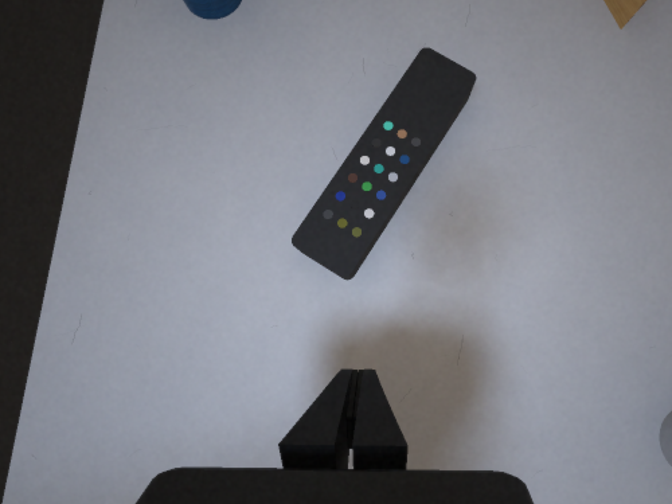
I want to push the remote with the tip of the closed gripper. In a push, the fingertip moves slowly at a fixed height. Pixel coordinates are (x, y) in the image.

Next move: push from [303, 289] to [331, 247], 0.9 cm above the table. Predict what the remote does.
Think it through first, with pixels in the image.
In the image, it goes mostly up.
The center of mass is at [387, 162].
The push's line passes through the center of mass.
Pushing up, through the center of mass, slides it with almost no turn.
Answer: It slides along with almost no turn.
